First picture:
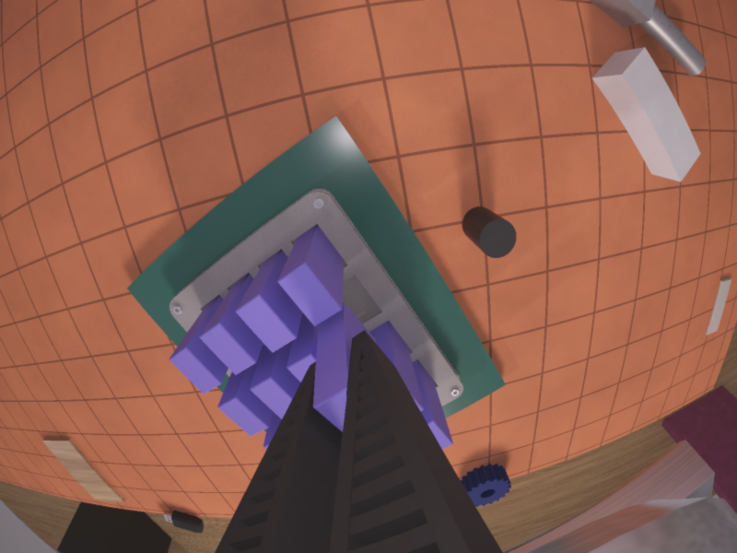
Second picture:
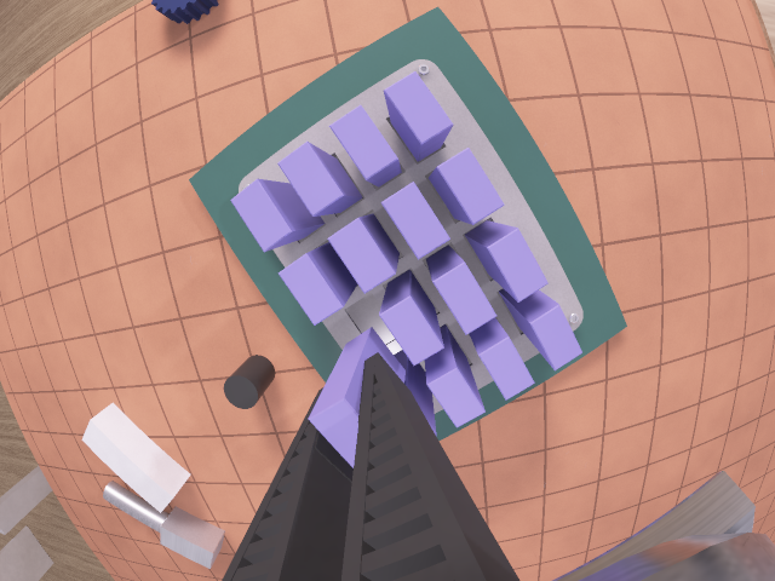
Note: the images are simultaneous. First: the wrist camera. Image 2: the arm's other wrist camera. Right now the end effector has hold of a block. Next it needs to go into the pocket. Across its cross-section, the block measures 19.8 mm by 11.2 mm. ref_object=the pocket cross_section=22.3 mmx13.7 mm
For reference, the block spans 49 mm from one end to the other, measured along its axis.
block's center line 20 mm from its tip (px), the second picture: [368, 383]
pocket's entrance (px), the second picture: [372, 323]

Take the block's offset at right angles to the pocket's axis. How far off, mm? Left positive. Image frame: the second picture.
-4.5 mm
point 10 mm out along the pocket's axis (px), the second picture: [370, 330]
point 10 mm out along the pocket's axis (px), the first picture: [356, 312]
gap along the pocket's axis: 28.9 mm

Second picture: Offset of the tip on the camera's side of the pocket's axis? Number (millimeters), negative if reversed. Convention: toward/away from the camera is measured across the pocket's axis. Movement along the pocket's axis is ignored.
-2.2

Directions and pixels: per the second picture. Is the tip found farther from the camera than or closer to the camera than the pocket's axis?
farther

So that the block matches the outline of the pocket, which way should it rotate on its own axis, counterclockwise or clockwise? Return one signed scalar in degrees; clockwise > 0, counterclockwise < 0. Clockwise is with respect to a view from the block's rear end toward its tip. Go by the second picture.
2.7
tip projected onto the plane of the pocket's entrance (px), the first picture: [347, 295]

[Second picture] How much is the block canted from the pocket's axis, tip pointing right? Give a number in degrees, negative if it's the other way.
1.6

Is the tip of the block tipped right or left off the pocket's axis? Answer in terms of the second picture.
right
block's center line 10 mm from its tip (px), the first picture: [348, 342]
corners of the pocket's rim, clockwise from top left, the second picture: [344, 309], [371, 292], [401, 336], [374, 352]
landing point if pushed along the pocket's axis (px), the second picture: [381, 330]
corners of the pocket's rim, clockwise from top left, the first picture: [329, 291], [354, 274], [382, 311], [357, 327]
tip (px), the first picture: [347, 328]

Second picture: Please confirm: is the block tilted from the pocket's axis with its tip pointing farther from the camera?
no
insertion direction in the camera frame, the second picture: [0.06, -0.22, 0.97]
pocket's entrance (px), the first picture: [356, 301]
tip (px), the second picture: [376, 357]
